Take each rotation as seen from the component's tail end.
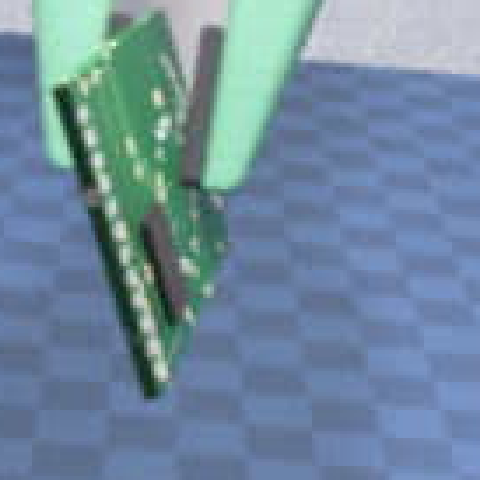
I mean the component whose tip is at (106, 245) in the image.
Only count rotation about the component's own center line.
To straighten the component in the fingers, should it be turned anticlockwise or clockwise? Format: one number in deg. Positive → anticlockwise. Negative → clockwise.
+23
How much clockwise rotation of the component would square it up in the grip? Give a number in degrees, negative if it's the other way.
-23
